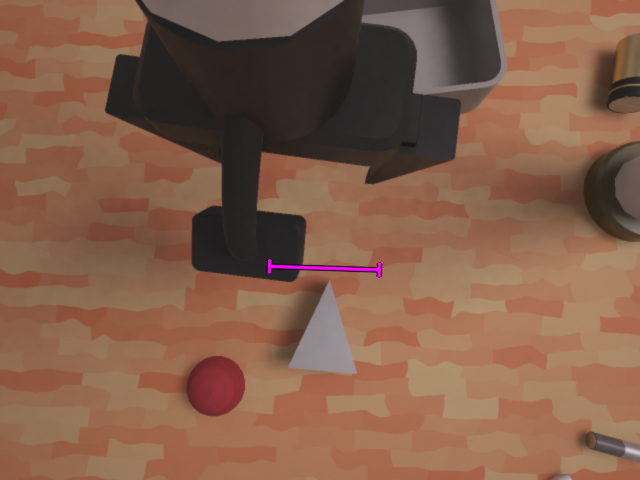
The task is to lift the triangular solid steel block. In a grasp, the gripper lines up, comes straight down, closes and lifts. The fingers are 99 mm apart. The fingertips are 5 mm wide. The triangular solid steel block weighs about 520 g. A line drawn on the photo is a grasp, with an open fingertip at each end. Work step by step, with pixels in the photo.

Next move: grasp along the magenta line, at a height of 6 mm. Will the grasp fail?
Open fingertips: (269, 266) and (379, 269)
Way in: clear.
Between the pads: nothing. They close 8 mm to the side of it.
Answer: Yes
